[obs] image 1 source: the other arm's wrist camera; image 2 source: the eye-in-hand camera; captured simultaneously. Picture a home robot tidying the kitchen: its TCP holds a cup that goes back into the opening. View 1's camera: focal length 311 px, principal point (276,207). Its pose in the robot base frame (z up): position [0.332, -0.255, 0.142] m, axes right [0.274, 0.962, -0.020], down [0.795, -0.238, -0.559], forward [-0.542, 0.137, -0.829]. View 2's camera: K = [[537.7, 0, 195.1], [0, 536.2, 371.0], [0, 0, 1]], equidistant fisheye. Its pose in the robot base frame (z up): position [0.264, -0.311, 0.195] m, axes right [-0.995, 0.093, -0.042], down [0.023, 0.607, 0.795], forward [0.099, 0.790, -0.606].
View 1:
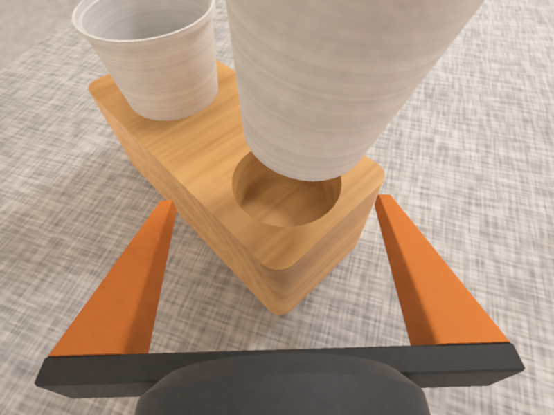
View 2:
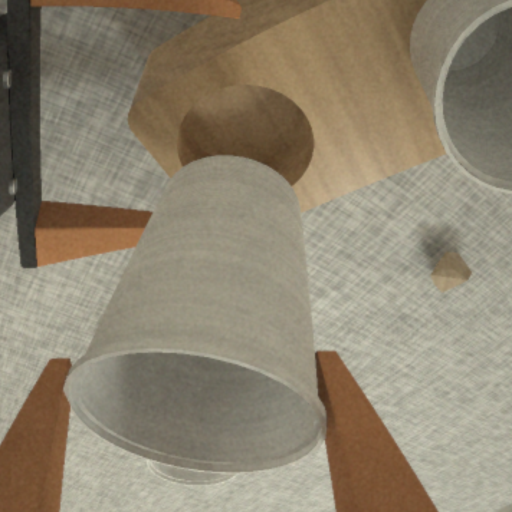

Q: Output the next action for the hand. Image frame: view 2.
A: Swing the cup's rear end 7° right and 5° towards the camera, pivoting on its leading end. Move the cup 4.8 mm right and 4.3 mm towards the camera. Then push it straight in.
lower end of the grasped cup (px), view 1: (305,128)
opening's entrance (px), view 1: (286,179)
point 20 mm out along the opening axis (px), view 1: (286,140)
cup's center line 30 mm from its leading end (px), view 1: (332,28)
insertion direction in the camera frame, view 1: [0.02, 0.56, 0.83]
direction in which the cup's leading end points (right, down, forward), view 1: [-0.11, 0.47, 0.87]
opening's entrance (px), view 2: (245,146)
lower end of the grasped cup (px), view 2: (230,211)
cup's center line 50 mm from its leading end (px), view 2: (201,372)
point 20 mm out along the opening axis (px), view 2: (248,181)
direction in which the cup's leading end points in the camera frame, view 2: [0.16, -0.84, 0.51]
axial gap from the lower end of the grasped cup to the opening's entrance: 27.7 mm
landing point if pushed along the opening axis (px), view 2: (230,159)
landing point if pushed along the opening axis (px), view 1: (301,186)
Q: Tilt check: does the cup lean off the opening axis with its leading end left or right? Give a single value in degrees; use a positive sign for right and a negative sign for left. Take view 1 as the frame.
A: -7
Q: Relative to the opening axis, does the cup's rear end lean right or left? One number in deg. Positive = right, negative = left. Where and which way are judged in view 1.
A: 7
